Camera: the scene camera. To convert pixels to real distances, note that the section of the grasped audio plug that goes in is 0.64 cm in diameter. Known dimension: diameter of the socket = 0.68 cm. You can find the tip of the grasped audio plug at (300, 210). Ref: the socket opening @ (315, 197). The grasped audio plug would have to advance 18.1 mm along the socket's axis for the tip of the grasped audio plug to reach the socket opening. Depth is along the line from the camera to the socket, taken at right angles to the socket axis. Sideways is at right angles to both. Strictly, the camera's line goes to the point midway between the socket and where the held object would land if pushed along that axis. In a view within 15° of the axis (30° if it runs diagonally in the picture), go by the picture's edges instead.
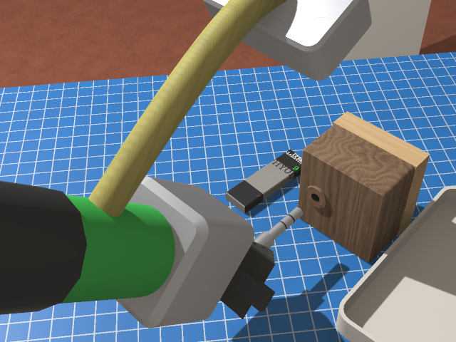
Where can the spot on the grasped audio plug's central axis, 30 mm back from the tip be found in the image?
(268, 238)

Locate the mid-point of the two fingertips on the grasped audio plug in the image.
(253, 253)

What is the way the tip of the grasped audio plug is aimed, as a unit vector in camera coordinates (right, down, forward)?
[0.69, -0.52, 0.50]

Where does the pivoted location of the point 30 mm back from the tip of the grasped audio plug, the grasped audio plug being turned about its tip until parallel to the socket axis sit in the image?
(268, 238)

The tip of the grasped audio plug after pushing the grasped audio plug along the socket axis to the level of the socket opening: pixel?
(318, 194)

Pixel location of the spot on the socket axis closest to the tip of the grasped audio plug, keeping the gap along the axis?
(297, 213)

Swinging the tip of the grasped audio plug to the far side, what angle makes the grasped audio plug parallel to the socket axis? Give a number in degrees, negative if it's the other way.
0

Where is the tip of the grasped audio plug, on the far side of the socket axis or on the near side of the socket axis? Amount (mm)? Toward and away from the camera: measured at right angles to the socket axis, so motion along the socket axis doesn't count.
near side, 4.3 mm

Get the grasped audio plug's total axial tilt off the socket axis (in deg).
0°

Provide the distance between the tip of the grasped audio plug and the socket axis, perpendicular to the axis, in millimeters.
4.3 mm
